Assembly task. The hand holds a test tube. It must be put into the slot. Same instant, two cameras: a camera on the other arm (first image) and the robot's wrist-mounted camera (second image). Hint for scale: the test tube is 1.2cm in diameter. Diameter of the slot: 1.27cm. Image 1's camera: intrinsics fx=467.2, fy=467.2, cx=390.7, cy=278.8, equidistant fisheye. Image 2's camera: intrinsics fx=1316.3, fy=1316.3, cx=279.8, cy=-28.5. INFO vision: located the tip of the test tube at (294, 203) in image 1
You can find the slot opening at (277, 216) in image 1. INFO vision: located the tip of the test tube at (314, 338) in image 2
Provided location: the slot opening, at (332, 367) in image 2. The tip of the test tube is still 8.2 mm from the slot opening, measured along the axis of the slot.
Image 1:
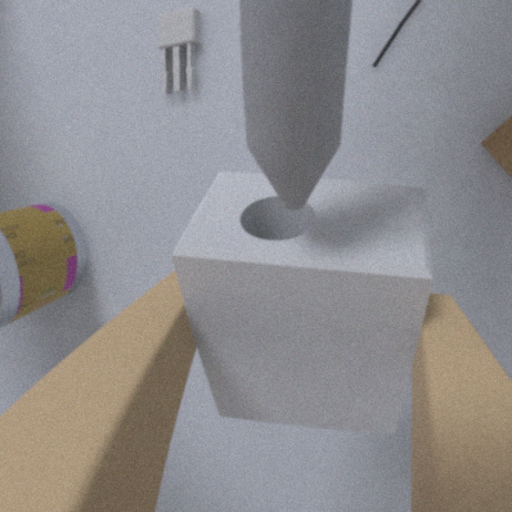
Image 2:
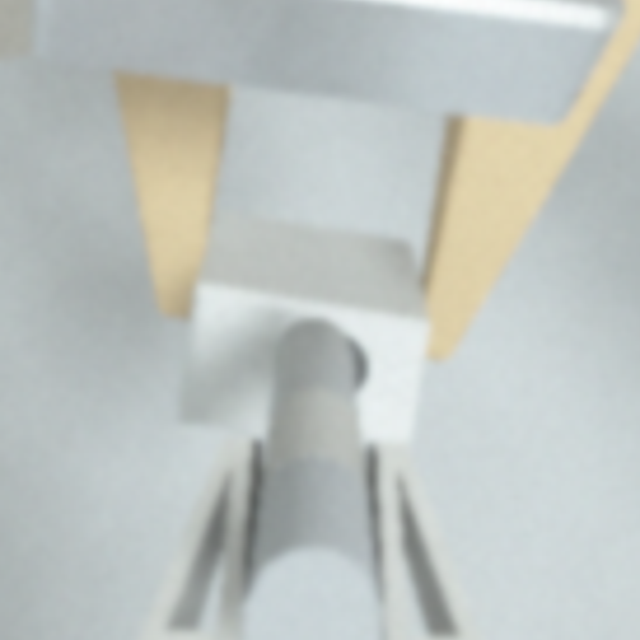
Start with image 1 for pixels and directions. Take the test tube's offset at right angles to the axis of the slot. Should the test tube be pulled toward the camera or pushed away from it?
pushed

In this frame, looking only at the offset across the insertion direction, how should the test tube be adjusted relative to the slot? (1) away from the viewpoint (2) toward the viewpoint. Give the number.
1

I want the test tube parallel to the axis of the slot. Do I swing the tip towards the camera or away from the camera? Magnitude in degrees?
Towards, 7°

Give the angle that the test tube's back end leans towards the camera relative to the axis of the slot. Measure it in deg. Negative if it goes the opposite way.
7
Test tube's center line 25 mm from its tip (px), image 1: (295, 33)
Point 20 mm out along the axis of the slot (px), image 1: (274, 103)
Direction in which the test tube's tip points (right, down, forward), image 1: [-0.12, 0.65, 0.75]
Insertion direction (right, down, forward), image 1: [-0.11, 0.73, 0.67]
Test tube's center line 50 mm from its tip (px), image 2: (314, 434)
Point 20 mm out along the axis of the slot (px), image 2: (333, 416)
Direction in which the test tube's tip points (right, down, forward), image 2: [0.03, 0.03, 1.00]
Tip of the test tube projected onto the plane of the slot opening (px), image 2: (314, 320)
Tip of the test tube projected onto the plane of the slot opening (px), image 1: (295, 248)

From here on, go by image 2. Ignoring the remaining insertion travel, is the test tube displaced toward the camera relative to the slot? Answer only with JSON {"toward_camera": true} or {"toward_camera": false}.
{"toward_camera": true}

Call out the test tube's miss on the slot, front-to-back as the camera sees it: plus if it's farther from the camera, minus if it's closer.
-8.3 mm
